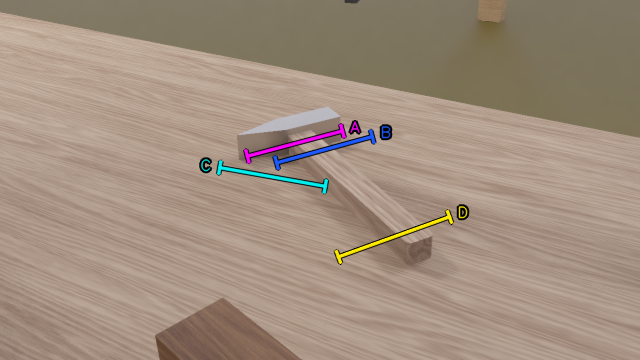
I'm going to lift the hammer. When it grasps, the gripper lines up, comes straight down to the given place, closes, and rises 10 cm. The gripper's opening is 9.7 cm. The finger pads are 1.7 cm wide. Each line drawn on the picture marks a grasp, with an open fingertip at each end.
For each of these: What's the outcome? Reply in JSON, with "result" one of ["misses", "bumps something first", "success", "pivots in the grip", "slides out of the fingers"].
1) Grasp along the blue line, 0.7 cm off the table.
{"result": "success"}
